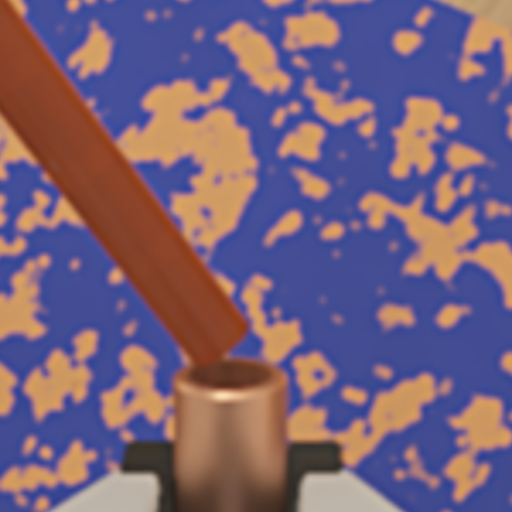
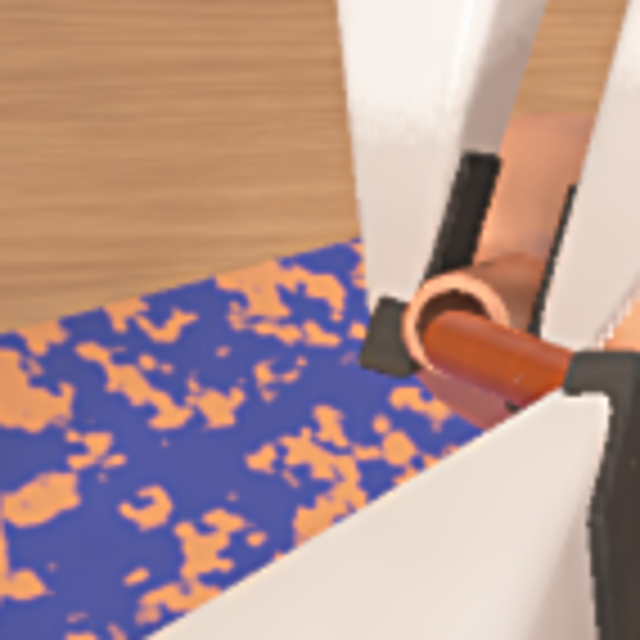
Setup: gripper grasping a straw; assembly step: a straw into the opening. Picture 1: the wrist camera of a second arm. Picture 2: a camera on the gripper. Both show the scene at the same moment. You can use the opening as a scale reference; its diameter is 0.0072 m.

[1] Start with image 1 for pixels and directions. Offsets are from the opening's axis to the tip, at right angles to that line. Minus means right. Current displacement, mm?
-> 0.8 mm
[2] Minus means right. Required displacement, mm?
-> -0.8 mm
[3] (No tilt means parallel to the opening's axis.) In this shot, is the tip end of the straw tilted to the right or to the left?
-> It's tilted to the right.
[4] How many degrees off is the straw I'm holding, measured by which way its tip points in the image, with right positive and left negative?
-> 34°
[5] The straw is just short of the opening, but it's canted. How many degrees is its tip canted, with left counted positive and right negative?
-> -34°
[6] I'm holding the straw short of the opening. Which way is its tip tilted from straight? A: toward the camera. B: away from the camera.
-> B
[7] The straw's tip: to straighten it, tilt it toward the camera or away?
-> Toward, by 6°.
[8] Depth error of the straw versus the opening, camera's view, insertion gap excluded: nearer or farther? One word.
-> farther
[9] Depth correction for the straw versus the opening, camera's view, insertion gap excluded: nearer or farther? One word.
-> nearer
